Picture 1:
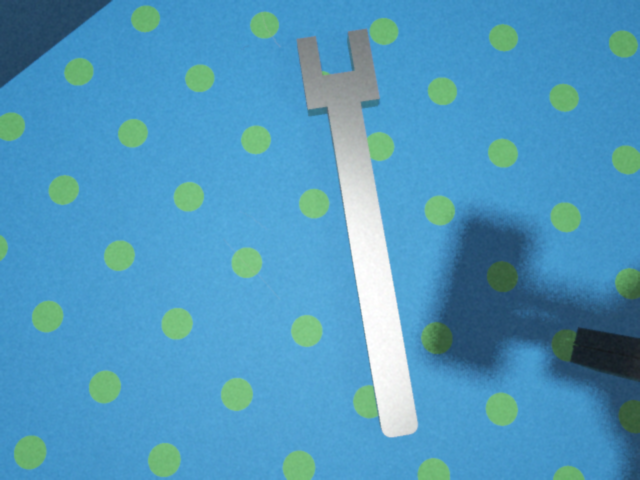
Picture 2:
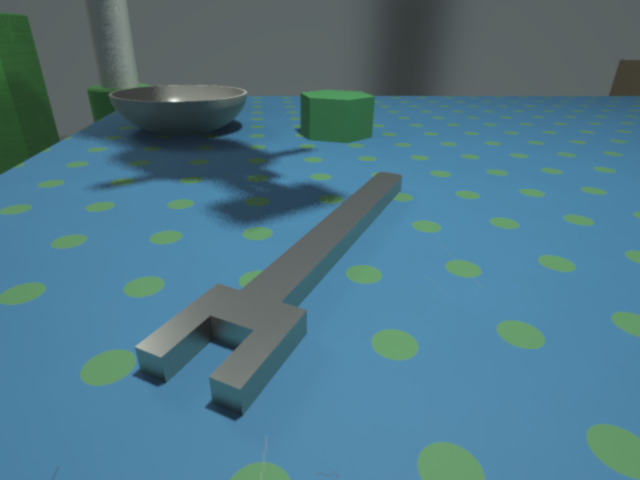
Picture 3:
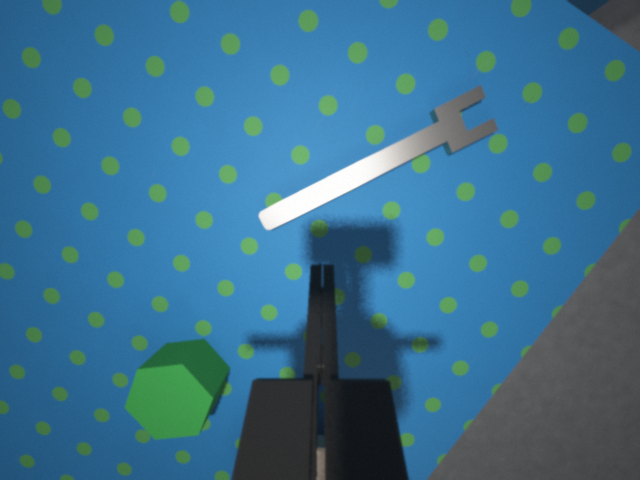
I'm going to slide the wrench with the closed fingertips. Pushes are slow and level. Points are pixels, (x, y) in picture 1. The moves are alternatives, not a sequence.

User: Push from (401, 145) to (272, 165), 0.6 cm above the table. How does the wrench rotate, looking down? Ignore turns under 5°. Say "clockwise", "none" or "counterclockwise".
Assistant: counterclockwise

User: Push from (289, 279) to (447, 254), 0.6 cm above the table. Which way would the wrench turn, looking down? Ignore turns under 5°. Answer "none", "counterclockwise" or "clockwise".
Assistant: counterclockwise

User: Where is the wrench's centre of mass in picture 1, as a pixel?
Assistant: (360, 206)
